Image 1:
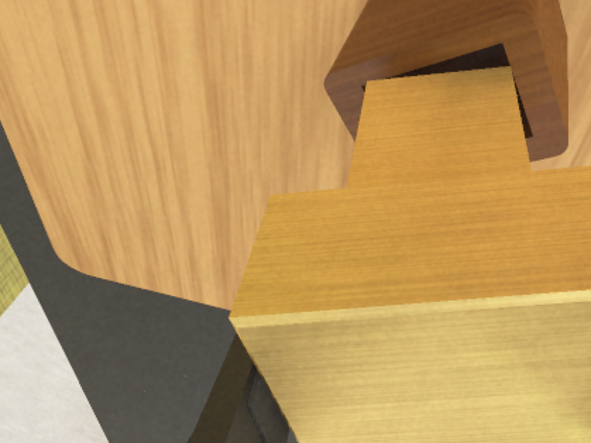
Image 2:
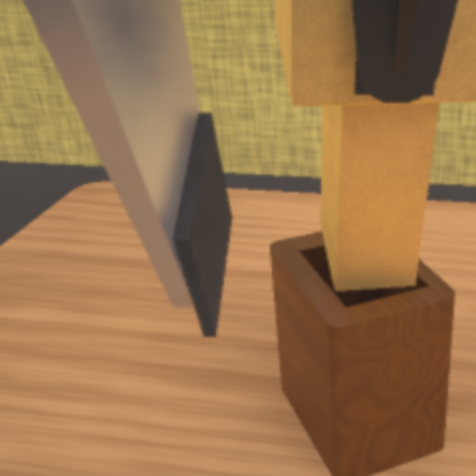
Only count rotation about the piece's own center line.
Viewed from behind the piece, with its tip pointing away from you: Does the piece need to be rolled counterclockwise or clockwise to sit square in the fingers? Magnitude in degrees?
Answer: Clockwise, 6°
